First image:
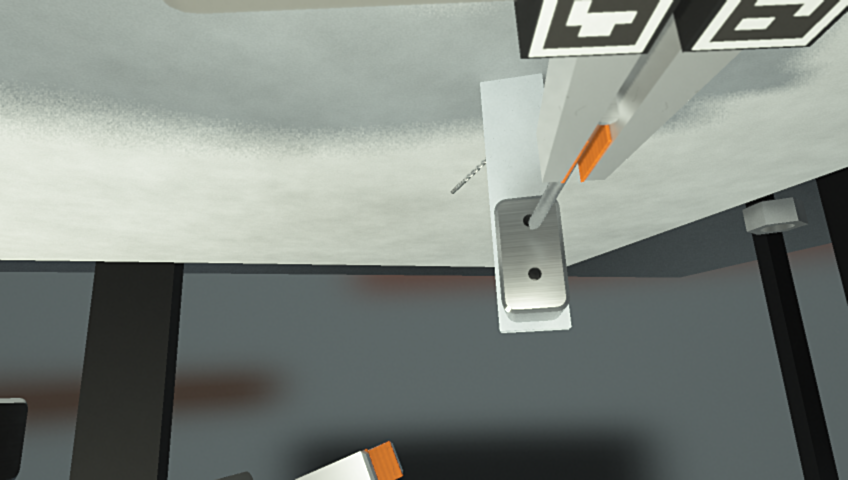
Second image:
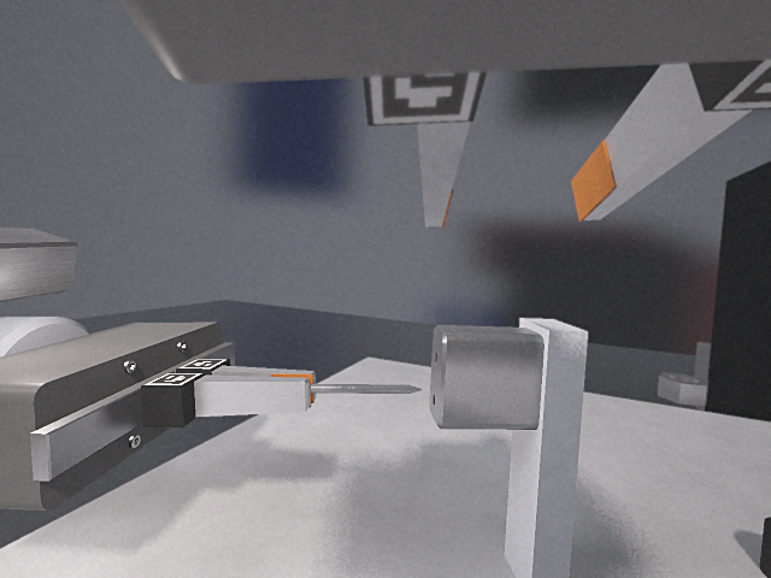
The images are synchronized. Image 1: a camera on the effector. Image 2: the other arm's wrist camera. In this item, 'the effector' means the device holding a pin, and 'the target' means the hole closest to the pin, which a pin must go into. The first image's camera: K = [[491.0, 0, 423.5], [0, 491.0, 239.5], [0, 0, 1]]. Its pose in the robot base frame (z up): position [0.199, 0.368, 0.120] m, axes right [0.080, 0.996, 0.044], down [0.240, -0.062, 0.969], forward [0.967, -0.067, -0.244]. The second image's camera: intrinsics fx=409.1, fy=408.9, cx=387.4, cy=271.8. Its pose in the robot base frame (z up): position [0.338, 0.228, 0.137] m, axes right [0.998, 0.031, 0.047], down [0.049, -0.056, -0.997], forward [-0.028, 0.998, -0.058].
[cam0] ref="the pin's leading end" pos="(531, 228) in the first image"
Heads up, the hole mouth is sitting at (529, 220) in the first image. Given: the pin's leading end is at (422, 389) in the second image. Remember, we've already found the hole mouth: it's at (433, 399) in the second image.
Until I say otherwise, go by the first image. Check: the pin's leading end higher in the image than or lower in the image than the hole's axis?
lower

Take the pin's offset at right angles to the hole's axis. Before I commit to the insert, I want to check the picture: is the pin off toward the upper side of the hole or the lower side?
It's off toward the lower side in the picture.

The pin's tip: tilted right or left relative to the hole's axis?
left

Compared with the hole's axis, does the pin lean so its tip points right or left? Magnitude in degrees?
left, 10 degrees

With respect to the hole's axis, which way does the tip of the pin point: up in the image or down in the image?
down

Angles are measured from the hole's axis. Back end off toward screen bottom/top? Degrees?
Toward screen top, 5°
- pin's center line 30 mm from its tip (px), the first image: (553, 189)
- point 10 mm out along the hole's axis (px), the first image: (529, 211)
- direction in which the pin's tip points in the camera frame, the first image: [0.02, 0.31, 0.95]
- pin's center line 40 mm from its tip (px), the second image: (325, 388)
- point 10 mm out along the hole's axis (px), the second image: (409, 399)
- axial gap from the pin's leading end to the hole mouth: 5.1 mm
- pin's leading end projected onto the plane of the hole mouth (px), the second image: (434, 389)
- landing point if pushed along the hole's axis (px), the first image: (530, 232)

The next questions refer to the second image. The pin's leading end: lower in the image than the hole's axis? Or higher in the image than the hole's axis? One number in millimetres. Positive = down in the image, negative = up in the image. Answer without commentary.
-4.0

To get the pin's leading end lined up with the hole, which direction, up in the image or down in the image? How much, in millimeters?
down, 4.0 mm
